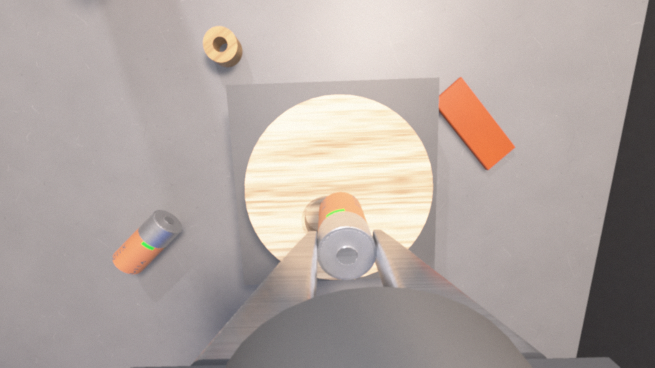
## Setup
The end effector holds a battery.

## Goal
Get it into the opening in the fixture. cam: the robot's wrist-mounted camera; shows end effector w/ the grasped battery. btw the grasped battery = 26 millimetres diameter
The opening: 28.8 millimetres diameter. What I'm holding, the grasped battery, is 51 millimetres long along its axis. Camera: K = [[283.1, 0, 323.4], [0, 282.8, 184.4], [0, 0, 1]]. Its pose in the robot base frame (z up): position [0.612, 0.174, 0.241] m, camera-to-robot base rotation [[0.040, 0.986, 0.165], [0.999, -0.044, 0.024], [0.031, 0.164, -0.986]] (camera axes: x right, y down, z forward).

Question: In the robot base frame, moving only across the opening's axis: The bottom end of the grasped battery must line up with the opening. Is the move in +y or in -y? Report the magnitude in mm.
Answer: 8.1 mm -y
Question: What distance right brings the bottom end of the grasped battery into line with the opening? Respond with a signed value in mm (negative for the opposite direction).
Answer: -9.4
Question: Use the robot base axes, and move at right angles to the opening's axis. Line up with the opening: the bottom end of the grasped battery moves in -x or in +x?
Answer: +x
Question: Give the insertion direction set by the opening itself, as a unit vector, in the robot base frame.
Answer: [0.00, 0.00, -1.00]
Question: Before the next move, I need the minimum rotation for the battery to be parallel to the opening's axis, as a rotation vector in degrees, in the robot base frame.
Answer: [-2, -6, 0]
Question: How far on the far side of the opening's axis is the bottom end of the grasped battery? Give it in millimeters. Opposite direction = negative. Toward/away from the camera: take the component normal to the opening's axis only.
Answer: -6.4
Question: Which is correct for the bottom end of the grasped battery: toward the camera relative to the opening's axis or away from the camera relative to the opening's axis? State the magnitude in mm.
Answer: 6.4 mm toward
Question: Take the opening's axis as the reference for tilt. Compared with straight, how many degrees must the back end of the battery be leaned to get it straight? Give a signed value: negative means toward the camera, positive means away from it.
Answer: -5.9°
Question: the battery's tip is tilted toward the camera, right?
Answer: yes
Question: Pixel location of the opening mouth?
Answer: (326, 220)
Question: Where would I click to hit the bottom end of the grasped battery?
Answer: (340, 212)
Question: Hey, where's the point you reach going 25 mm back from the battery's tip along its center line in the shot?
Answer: (343, 229)
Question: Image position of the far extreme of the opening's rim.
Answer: (331, 241)
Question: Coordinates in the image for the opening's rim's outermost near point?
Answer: (321, 199)
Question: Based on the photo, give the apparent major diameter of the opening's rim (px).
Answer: 45
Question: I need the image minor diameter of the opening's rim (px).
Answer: 43
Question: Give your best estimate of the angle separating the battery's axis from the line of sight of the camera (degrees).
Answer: 21.7
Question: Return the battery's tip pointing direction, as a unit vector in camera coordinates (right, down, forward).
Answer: [0.00, -0.27, 0.96]
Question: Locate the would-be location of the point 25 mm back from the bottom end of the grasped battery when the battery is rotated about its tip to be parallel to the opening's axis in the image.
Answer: (344, 224)
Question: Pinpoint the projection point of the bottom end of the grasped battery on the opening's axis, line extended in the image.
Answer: (327, 225)
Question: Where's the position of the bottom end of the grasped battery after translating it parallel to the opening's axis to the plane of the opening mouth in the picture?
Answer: (338, 208)
